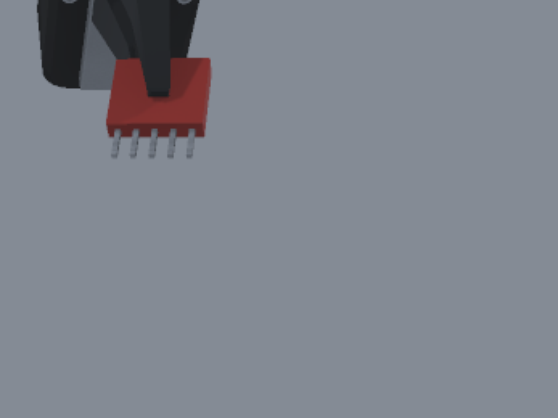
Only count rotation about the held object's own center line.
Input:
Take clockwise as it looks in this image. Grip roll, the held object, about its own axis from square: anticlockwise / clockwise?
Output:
anticlockwise
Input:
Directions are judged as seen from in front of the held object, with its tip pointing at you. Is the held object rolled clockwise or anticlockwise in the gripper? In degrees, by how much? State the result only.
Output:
anticlockwise, 14°
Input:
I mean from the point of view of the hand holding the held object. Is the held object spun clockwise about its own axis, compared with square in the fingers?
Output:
yes
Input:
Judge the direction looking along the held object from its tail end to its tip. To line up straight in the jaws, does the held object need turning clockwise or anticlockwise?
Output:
anticlockwise
